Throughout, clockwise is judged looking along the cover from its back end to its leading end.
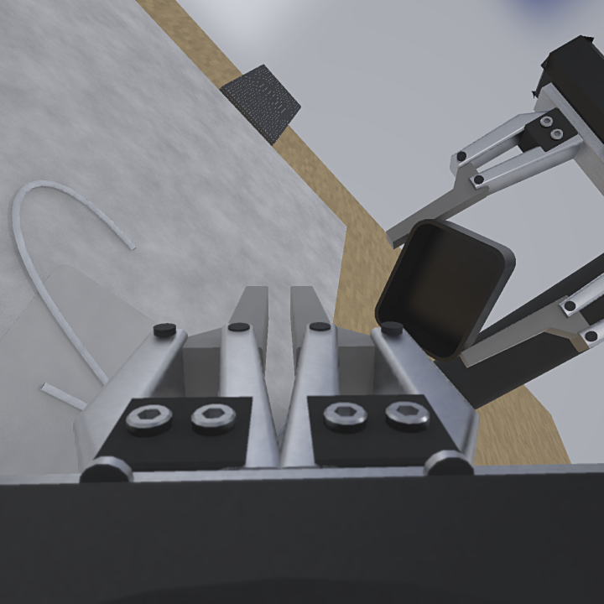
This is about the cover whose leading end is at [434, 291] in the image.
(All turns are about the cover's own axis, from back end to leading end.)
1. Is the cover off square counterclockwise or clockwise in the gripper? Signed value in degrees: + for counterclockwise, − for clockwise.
-29
